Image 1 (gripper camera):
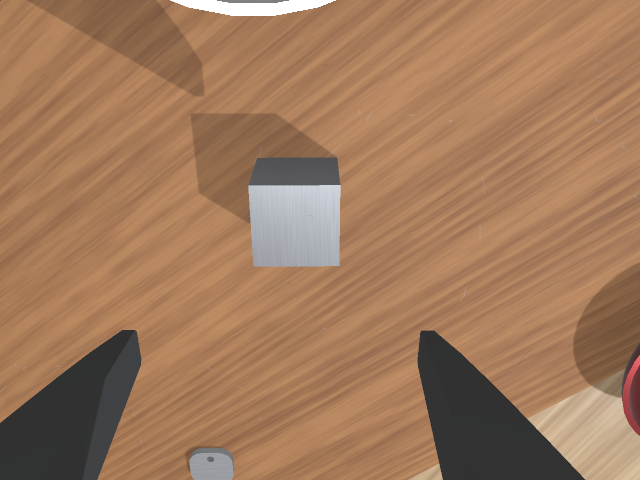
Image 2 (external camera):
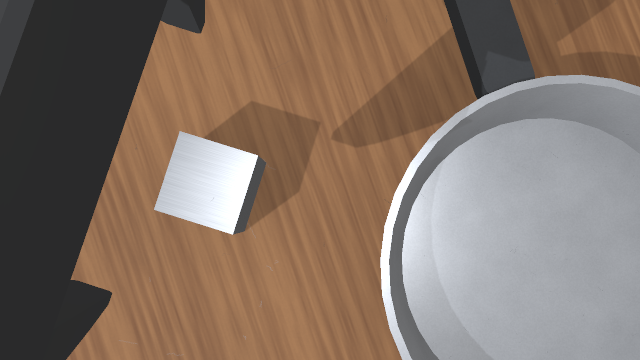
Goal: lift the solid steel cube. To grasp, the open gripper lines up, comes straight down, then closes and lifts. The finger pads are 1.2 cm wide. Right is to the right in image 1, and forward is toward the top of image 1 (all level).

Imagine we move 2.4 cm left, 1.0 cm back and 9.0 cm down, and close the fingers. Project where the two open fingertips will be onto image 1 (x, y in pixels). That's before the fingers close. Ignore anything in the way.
(147, 238) and (326, 238)

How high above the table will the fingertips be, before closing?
0.8 cm

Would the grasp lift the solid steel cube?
No.
